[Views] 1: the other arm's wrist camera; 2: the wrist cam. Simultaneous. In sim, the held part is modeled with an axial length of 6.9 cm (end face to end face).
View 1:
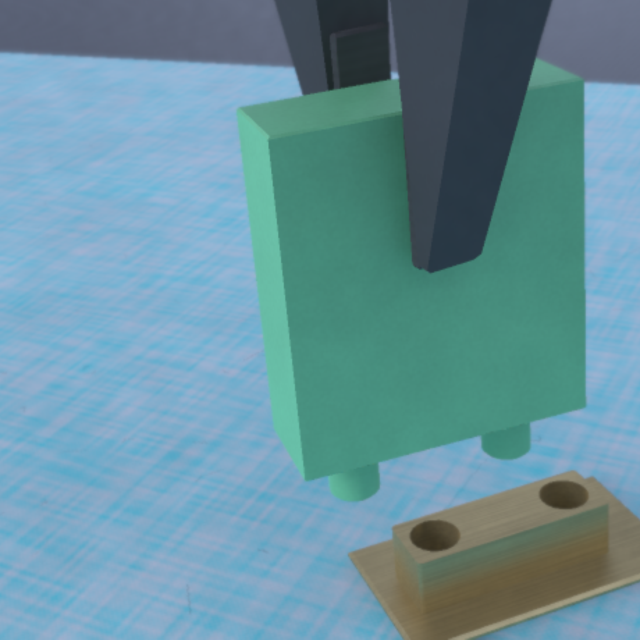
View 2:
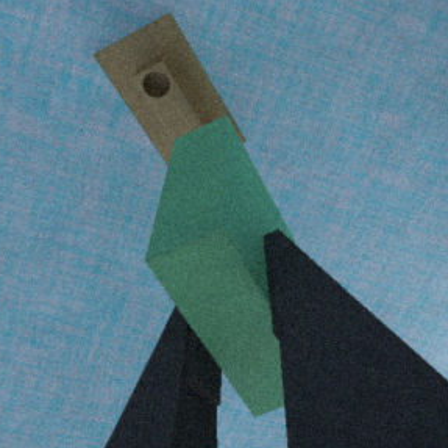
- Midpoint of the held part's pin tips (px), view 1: (431, 468)
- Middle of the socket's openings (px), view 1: (500, 514)
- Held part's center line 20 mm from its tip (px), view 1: (425, 368)
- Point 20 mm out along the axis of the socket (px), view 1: (496, 429)
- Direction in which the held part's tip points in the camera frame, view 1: [0.10, 0.92, 0.37]
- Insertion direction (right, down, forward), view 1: [0.10, 0.92, 0.38]
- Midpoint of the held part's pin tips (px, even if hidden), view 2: (237, 177)
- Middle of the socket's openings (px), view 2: (177, 117)
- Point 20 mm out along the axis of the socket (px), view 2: (171, 139)
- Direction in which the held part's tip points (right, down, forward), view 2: [-0.05, -0.39, 0.92]
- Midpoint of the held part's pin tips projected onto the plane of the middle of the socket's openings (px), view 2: (236, 144)
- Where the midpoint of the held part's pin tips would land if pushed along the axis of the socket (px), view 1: (439, 587)
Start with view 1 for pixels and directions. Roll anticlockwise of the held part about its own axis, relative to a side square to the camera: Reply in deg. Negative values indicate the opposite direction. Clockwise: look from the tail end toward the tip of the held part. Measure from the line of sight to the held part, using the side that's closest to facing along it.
22
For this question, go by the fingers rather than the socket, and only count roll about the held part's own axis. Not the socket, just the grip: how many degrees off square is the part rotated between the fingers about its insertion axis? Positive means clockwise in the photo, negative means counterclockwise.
9°
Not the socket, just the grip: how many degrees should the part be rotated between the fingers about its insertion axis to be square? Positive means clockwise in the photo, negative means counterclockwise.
-9°
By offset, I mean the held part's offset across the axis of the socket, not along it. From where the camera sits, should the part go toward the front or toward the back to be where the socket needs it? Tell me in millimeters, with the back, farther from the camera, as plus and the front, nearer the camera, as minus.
+21.7 mm
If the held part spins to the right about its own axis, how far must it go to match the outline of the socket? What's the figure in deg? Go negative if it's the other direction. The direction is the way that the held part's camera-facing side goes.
2
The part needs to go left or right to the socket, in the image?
Right
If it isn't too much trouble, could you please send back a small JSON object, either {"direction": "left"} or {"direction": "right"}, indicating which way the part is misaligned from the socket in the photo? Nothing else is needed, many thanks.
{"direction": "left"}
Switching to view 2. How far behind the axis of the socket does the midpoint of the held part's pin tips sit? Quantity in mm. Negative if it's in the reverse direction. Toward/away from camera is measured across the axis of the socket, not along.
8.7
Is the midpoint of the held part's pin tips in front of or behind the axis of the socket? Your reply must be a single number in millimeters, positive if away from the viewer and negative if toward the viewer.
8.7
